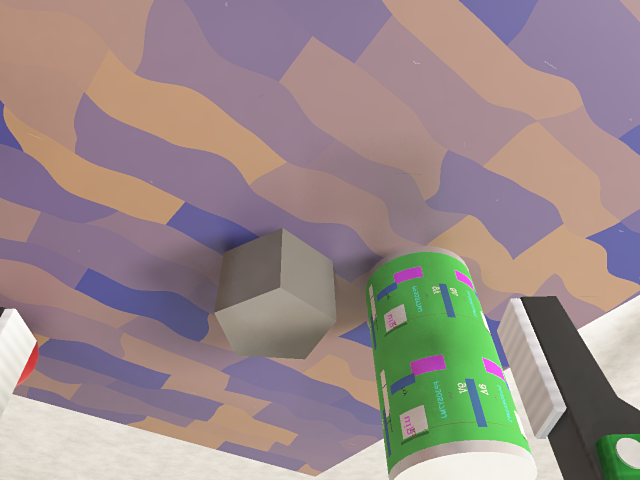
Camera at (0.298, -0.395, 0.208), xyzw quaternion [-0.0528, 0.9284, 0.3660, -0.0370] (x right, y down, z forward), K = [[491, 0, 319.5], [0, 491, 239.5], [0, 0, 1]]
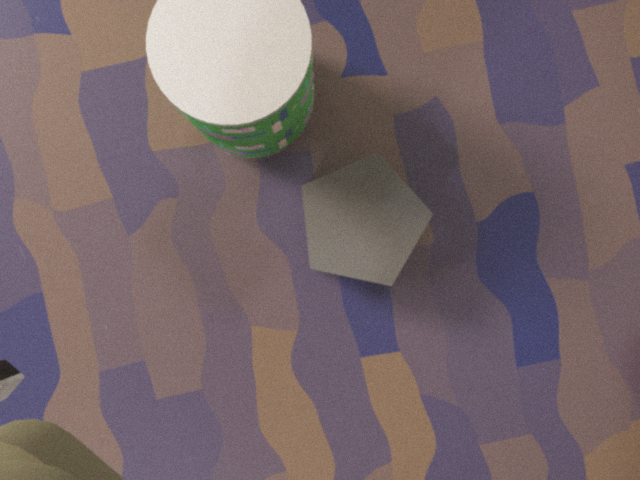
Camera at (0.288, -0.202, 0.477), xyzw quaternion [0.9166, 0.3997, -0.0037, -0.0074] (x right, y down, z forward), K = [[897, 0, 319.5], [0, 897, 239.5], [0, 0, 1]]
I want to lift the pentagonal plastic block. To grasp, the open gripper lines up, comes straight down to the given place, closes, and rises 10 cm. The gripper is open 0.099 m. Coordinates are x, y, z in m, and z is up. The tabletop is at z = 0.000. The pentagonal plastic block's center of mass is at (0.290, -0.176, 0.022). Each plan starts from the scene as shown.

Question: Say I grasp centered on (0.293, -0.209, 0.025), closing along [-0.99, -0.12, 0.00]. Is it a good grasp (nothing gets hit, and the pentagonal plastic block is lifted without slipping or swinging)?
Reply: No

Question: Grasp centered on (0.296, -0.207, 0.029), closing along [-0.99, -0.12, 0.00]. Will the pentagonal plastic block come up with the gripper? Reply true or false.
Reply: false

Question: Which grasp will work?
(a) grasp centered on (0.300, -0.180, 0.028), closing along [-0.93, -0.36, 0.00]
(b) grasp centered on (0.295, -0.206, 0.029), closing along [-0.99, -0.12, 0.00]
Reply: (a)
